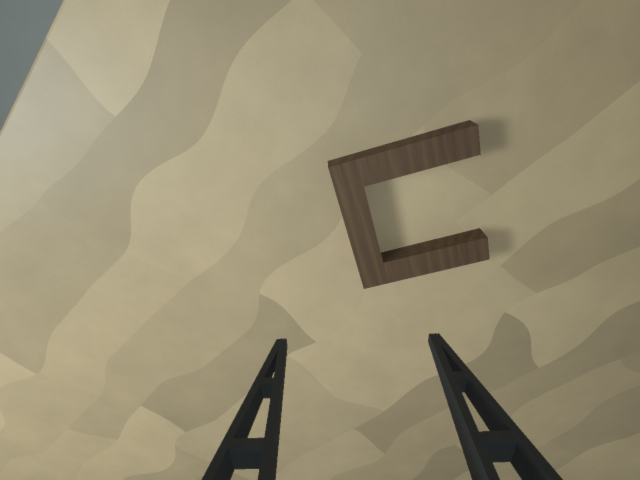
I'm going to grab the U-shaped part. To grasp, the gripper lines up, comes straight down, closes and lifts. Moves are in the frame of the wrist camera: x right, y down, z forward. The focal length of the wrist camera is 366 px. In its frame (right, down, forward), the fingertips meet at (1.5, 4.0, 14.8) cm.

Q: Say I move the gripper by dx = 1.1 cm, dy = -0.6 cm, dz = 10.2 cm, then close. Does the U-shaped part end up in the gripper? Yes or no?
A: No

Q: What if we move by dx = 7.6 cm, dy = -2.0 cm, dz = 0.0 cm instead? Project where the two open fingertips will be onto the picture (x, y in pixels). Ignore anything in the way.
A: (474, 293) and (617, 287)

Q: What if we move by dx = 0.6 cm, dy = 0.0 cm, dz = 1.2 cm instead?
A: (302, 334) and (433, 330)

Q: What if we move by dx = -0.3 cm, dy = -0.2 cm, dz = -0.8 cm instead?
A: (277, 342) and (426, 337)

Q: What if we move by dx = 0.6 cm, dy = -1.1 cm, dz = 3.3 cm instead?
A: (305, 302) and (421, 297)

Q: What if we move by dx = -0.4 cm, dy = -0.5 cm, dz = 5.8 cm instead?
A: (289, 304) and (390, 300)

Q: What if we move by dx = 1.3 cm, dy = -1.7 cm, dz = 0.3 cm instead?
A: (318, 298) and (456, 292)

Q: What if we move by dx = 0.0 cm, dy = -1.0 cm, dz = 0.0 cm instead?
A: (286, 318) and (427, 313)
